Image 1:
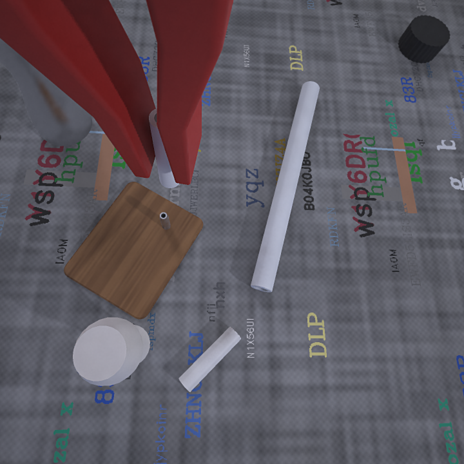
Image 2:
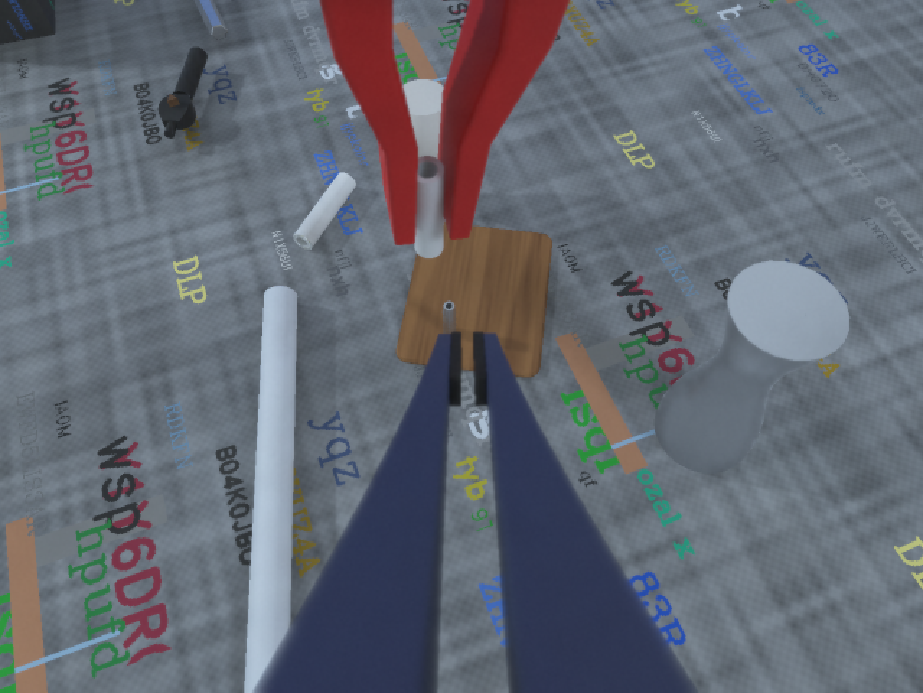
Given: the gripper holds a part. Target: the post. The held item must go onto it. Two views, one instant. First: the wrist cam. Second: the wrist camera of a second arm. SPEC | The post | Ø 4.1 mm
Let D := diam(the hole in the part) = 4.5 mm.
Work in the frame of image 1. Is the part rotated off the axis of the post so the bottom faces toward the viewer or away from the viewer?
Toward
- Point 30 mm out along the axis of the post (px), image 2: (447, 241)
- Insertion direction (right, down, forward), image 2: [0.00, 0.50, 0.87]
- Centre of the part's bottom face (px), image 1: (170, 179)
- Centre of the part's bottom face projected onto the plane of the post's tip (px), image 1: (176, 212)
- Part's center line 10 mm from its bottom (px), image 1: (168, 162)
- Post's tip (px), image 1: (163, 215)
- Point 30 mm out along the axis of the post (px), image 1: (154, 187)
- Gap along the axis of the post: 32.7 mm
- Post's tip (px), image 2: (449, 305)
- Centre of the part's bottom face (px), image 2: (429, 246)
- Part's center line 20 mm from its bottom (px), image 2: (427, 198)
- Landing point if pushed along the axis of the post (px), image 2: (433, 316)
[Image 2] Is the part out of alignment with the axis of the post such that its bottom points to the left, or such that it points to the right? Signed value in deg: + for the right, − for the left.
-1
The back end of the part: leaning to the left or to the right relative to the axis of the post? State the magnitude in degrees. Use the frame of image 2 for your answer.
1 degree right
